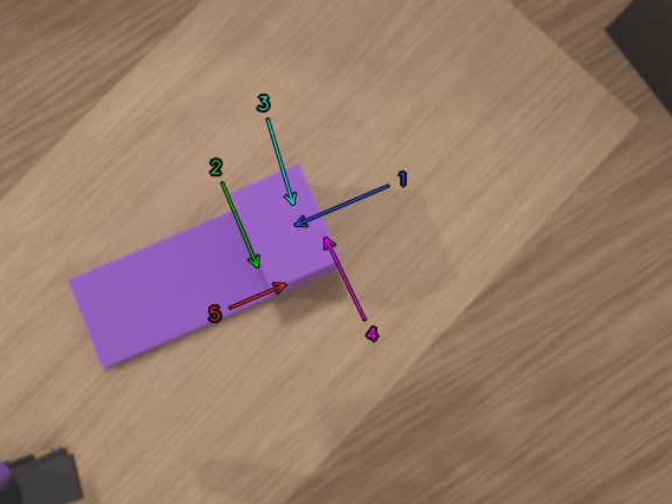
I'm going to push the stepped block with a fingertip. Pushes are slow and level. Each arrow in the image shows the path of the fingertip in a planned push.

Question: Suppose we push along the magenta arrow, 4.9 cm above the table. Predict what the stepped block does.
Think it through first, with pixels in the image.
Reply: The push goes from (364, 319) to (325, 238).
In the image, it goes mostly up.
The center of mass is at (249, 251). Projected to the push's height, it's at (246, 247).
The push's line passes right of the center of mass.
Pushing up, right of the center of mass, turns it counterclockwise.
Answer: It slides, and turns counterclockwise by about 15° (seen from above).
